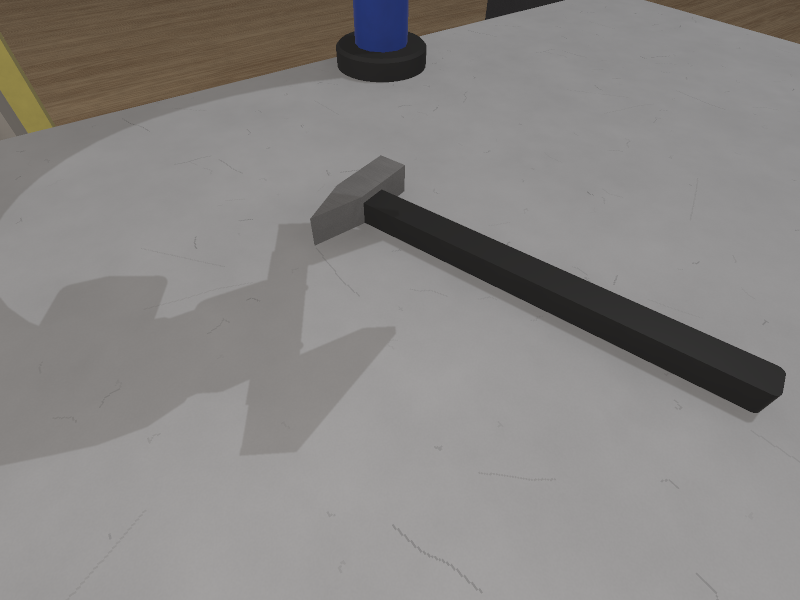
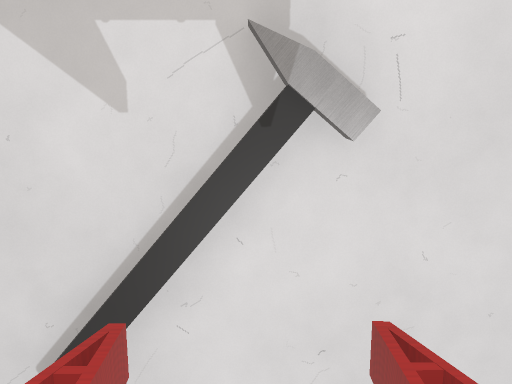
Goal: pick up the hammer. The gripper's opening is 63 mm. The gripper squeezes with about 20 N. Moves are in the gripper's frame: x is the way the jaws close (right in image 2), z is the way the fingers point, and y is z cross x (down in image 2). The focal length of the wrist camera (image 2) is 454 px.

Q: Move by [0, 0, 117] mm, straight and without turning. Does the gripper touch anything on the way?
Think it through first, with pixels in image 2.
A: Path of the gripper's tip: [249, 349] to [249, 227]
Height above the table: 141 mm to 24 mm
Nothing is in the way.
Answer: No

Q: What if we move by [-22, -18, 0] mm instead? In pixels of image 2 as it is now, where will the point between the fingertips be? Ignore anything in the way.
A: [160, 284]

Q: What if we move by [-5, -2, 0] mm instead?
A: [230, 344]
